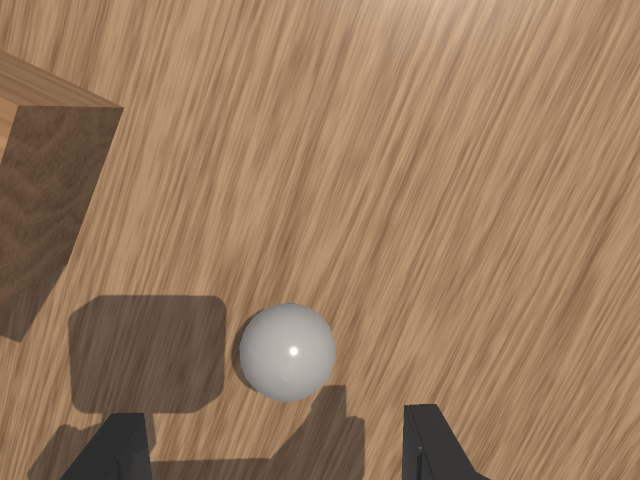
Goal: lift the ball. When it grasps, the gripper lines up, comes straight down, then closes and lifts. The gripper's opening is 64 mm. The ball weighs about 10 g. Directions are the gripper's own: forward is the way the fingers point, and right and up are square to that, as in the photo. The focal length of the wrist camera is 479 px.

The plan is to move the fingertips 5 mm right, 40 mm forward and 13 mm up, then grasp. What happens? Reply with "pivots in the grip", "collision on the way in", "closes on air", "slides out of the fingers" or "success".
success

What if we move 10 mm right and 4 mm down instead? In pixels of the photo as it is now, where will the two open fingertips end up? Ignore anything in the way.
(190, 462) and (441, 454)

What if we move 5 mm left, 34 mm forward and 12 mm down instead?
(172, 411) and (367, 406)

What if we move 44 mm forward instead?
(191, 362) and (377, 357)

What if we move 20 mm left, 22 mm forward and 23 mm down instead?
(113, 469) and (322, 462)
